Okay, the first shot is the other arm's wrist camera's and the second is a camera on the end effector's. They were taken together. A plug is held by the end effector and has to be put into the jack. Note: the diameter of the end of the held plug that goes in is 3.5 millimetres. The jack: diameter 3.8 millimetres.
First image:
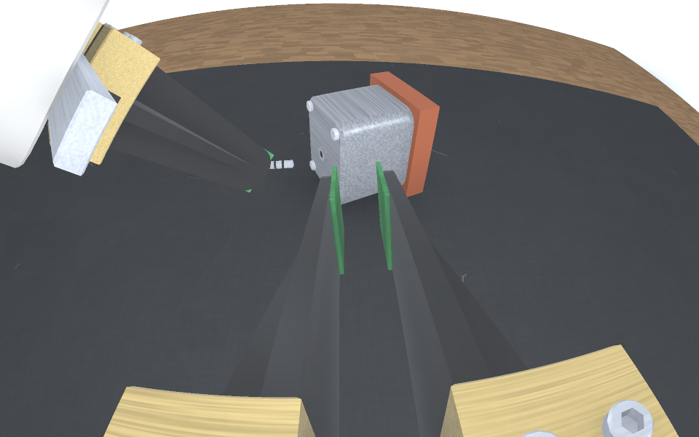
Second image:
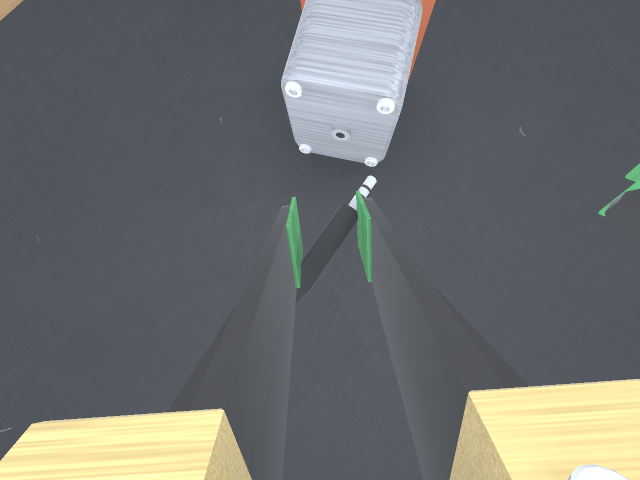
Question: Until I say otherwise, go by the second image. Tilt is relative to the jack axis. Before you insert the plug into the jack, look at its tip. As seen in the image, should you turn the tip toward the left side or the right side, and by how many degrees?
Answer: The left side, 20 degrees
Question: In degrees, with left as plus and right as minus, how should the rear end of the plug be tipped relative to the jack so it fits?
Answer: -20°
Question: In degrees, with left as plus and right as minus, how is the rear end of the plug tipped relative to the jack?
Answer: +20°
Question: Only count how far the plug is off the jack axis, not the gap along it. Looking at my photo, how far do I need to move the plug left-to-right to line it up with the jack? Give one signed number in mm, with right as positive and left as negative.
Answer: -15.3 mm
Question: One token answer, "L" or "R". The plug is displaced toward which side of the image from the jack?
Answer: R
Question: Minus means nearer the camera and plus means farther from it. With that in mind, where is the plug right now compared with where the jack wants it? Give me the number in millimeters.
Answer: -11.8 mm
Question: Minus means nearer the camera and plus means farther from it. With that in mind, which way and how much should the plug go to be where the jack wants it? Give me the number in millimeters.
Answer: +11.8 mm
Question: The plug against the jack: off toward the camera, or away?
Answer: toward the camera
